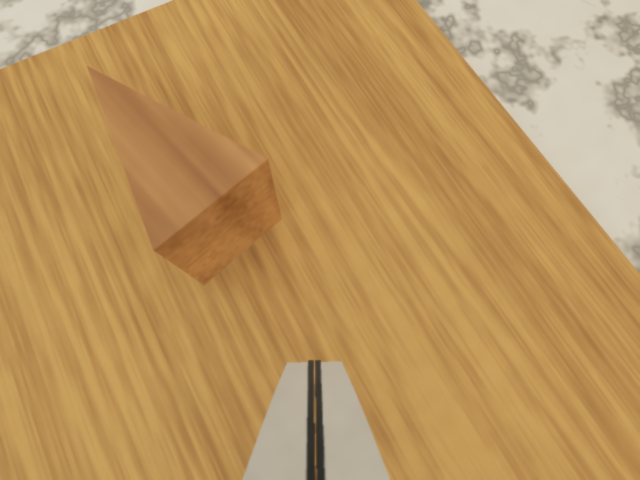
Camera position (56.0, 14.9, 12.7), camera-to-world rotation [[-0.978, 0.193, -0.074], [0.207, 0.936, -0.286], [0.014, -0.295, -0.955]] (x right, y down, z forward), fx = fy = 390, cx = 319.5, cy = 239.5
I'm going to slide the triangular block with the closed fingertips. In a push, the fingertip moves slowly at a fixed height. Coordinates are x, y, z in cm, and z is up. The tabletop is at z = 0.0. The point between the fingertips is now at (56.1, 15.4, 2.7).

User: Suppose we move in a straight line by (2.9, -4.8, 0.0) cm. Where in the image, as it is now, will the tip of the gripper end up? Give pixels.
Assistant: (172, 223)

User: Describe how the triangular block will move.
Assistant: It slides, and turns clockwise by about 30° (seen from above).

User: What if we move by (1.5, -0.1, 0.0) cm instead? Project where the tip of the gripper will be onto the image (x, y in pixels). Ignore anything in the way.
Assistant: (252, 390)

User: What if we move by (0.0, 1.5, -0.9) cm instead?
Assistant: (326, 443)

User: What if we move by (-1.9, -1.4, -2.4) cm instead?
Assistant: (366, 318)
